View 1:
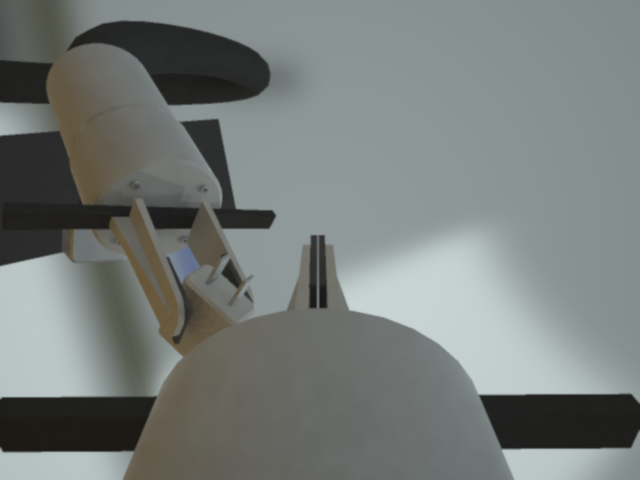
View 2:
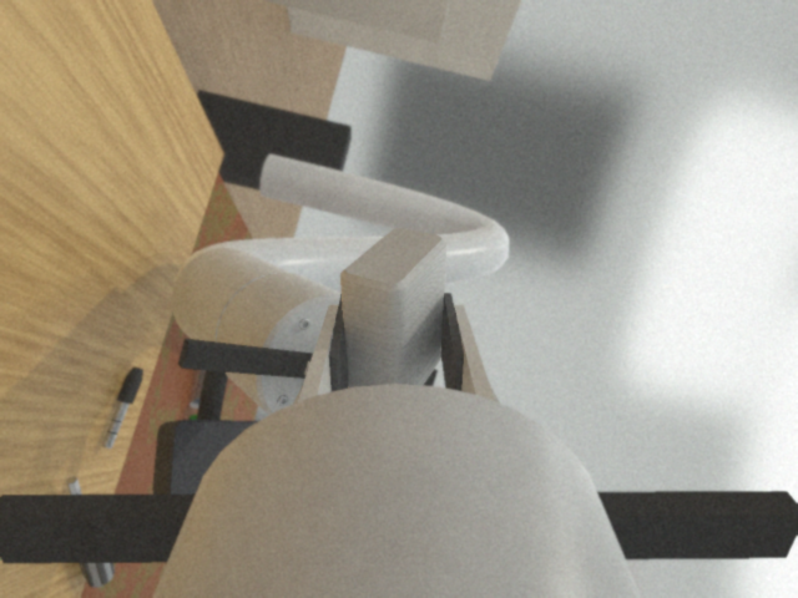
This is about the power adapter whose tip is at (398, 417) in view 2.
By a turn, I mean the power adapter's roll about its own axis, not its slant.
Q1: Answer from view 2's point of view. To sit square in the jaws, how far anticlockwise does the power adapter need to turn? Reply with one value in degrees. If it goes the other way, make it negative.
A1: 27
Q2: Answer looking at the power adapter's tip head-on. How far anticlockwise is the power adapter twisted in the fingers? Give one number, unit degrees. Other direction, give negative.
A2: 27
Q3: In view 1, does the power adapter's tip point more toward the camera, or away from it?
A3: Toward
